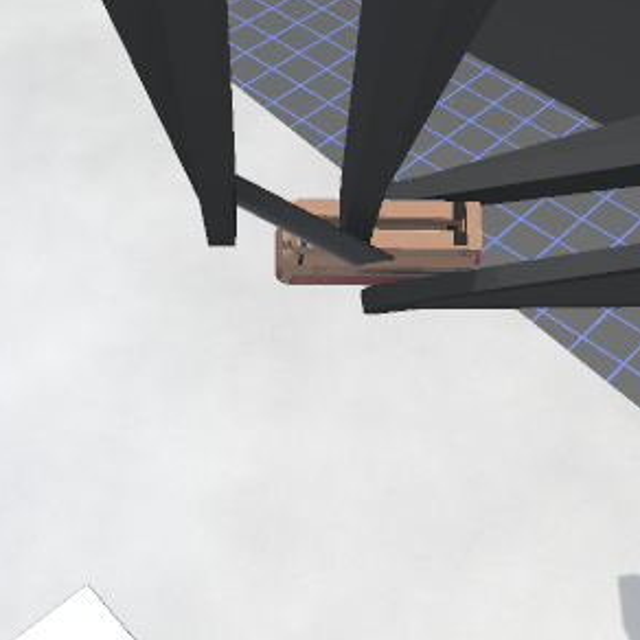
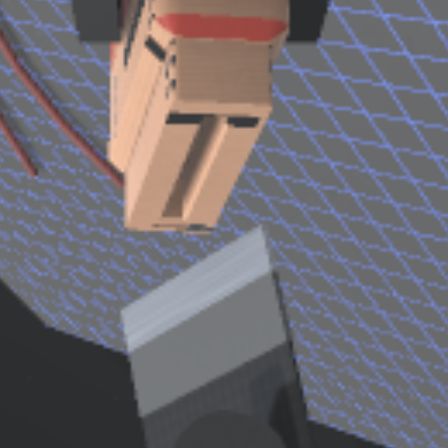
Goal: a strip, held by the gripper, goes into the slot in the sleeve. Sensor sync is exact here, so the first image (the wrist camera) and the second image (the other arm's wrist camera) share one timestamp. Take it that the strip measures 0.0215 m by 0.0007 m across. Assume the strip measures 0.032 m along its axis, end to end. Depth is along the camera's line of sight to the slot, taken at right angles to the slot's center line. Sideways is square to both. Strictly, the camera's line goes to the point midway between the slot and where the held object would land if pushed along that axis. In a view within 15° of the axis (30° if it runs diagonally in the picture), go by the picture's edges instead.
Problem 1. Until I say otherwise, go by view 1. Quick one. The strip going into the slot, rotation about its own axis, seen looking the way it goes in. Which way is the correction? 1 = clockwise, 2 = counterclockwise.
2

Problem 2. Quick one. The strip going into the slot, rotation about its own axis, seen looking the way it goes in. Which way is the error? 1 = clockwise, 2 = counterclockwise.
1

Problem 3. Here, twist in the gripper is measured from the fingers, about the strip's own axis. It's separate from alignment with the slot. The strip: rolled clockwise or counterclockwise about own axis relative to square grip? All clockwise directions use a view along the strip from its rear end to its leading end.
clockwise

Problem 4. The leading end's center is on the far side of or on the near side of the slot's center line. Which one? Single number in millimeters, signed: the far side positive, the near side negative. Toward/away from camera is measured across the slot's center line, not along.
-9.4

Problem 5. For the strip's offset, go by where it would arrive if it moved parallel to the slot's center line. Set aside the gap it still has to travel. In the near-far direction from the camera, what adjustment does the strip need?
Move it farther from the camera.

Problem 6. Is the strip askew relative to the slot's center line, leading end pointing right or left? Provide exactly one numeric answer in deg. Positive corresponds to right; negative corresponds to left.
-5

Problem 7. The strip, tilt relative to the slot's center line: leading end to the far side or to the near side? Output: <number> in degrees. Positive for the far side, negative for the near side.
+9

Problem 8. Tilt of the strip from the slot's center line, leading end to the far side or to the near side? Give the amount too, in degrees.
far side, 9°
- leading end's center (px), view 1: (289, 231)
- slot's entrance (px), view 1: (389, 223)
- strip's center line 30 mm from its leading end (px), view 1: (314, 218)
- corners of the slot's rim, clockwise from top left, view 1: (315, 217), (462, 219), (463, 230), (315, 228)
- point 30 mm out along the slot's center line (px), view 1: (431, 167)
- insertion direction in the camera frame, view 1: [-0.09, 0.23, 0.97]
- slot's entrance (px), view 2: (193, 172)
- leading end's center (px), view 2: (190, 269)
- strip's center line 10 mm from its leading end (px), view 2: (213, 381)
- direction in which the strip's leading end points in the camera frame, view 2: [-0.19, -0.89, 0.41]
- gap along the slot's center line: 3.0 mm
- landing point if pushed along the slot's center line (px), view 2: (189, 236)
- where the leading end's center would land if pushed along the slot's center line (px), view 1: (288, 235)

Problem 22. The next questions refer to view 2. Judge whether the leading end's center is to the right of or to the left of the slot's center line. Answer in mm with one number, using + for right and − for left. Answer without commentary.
-0.4
